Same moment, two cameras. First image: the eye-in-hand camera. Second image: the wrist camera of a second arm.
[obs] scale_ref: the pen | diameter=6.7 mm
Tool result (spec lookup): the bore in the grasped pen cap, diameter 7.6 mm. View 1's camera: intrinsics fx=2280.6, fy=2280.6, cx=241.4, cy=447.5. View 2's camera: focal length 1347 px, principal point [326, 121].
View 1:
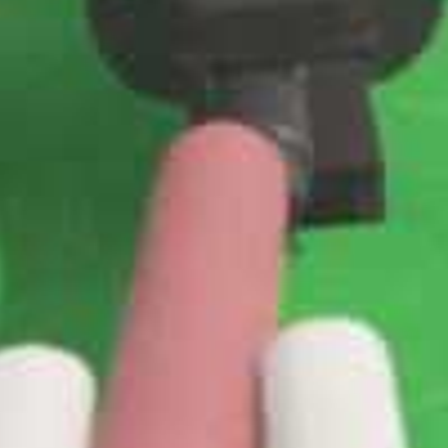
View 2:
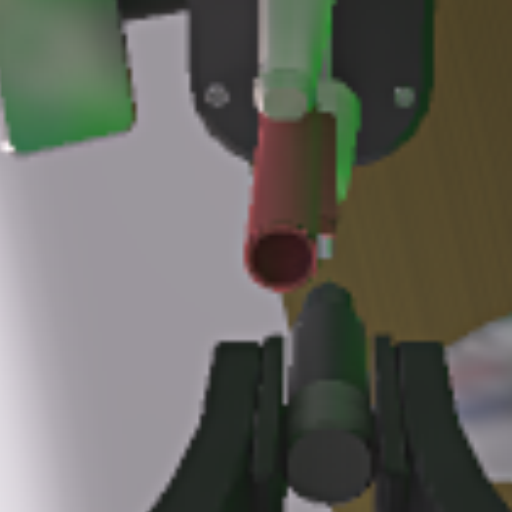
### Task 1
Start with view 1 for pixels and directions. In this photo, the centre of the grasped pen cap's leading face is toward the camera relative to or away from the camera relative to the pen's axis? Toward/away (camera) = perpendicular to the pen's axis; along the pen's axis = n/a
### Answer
Toward
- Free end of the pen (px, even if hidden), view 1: [267, 237]
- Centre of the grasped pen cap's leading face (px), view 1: [223, 184]
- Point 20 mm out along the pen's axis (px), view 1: [275, 344]
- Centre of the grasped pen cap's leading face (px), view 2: [281, 258]
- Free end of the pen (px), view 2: [328, 288]
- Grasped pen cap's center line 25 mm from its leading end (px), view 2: [286, 184]
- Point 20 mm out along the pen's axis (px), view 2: [328, 233]
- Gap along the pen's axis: 3.2 mm
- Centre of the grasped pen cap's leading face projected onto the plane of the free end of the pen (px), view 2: [281, 267]
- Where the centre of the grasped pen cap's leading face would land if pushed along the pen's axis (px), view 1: [222, 169]
